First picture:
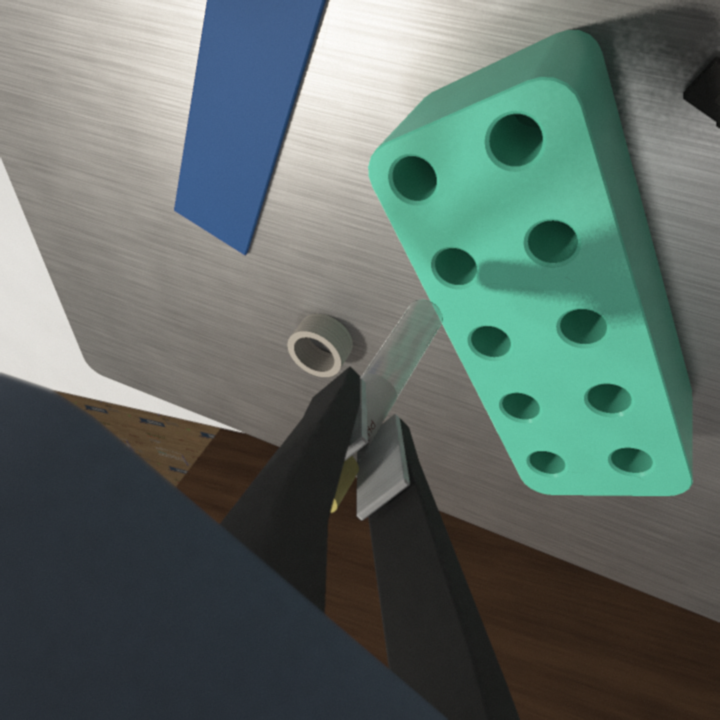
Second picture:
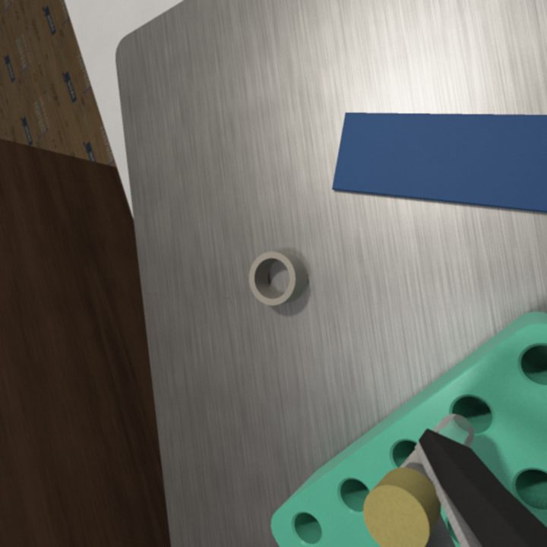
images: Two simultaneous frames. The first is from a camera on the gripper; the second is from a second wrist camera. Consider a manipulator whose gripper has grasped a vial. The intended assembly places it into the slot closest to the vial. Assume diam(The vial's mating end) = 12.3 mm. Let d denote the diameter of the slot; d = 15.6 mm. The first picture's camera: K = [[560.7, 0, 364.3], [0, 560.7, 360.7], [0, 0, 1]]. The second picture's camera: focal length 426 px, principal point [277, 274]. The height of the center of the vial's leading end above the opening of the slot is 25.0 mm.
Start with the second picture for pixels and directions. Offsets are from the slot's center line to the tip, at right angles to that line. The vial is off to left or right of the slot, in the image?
Left

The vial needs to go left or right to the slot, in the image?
Right

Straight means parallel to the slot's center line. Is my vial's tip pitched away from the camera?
Yes.

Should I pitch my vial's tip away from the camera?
No.

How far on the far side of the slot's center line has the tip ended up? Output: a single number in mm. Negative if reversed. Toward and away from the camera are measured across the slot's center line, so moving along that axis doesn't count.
-0.8

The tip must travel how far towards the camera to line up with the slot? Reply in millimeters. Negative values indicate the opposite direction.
-0.8
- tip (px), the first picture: [426, 313]
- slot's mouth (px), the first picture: [454, 268]
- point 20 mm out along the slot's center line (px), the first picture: [438, 300]
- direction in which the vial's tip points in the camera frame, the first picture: [0.45, -0.65, 0.62]
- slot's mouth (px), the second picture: [471, 415]
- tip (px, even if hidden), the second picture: [456, 430]
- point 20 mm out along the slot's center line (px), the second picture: [466, 431]
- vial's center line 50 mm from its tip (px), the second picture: [423, 478]
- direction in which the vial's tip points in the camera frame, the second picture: [0.54, 0.05, 0.84]
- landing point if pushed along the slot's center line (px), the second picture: [464, 410]
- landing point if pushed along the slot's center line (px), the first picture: [448, 272]
